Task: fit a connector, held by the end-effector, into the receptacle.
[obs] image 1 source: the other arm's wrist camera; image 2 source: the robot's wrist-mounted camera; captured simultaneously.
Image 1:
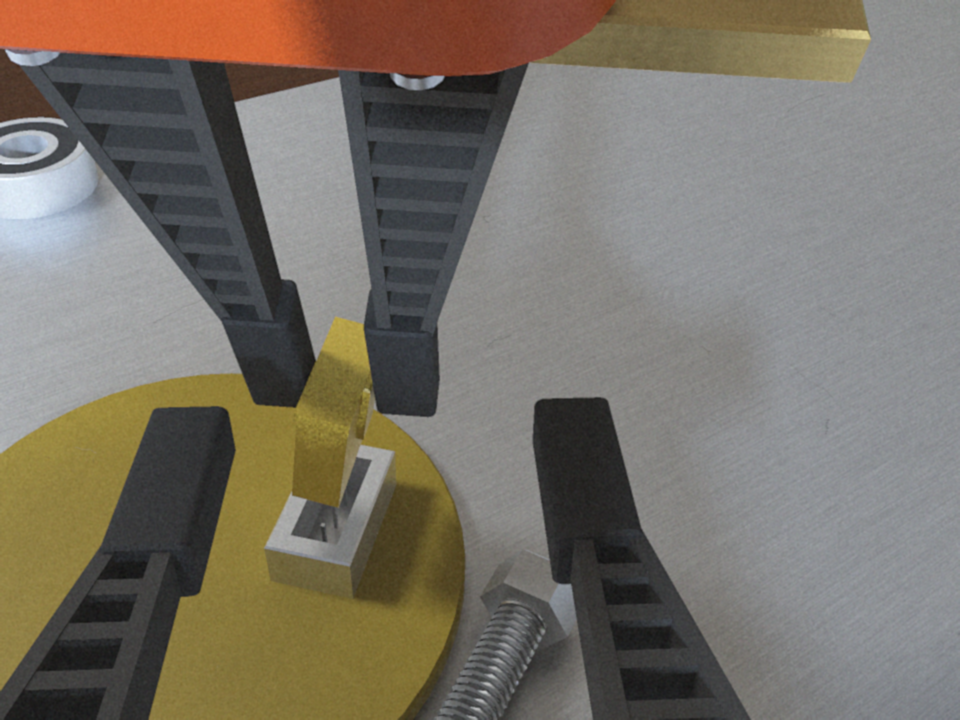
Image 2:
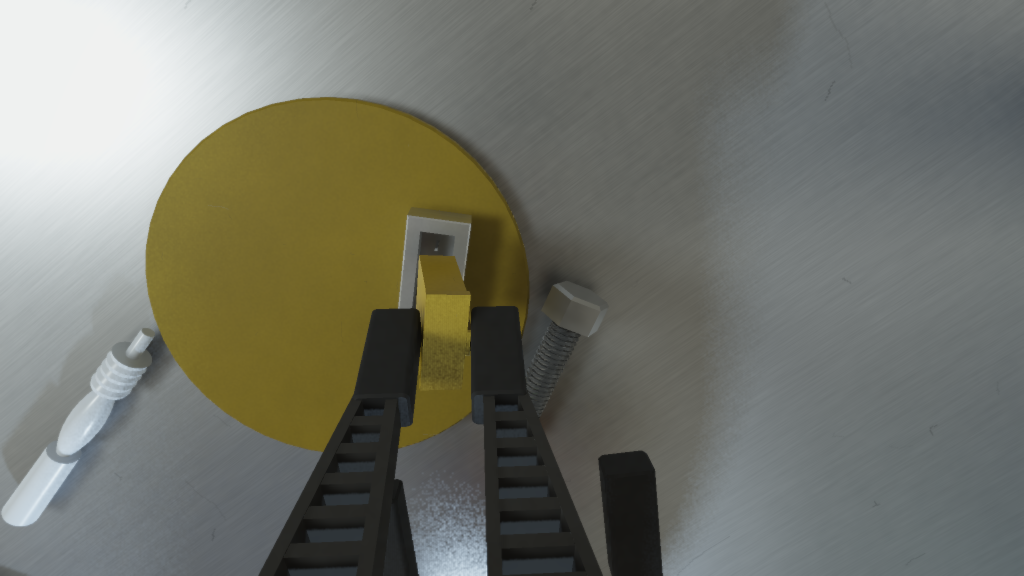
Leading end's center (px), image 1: (332, 456)
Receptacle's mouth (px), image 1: (332, 496)
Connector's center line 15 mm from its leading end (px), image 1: (338, 405)
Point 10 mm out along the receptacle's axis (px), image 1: (329, 461)
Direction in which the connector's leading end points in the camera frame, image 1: [-0.18, 0.66, 0.73]
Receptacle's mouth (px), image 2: (433, 272)
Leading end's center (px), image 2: (434, 295)
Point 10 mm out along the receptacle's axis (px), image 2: (430, 285)
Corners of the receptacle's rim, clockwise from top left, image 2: (420, 231), (455, 236), (445, 312), (411, 308)
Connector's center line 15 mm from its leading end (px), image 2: (440, 323)
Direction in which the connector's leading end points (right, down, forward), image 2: [-0.20, -0.39, 0.90]
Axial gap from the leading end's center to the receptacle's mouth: 13.2 mm
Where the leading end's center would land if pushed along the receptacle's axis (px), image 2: (437, 278)
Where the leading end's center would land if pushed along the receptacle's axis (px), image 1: (337, 502)
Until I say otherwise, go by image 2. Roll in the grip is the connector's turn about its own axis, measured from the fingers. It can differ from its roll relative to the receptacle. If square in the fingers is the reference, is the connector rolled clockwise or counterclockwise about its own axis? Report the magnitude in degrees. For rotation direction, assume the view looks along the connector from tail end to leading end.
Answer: 7 deg clockwise
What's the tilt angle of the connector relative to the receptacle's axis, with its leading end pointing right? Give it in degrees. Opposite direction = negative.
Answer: -10
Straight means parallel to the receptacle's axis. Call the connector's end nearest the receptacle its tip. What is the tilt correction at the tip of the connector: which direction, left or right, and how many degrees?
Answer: Right, 10°
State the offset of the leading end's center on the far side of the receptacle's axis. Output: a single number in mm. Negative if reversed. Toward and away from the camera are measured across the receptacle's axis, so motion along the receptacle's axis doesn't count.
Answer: 1.2
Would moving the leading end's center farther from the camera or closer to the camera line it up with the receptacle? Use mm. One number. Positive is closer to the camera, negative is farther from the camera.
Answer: 1.2
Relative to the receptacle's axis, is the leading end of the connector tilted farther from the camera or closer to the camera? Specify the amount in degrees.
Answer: 3 deg closer
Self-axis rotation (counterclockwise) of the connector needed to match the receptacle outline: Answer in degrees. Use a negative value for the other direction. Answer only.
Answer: -3
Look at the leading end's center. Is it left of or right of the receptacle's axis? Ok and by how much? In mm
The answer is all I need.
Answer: 1.4 mm right
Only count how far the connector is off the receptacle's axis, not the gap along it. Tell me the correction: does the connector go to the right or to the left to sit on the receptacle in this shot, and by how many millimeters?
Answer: To the left, 1.4 millimeters
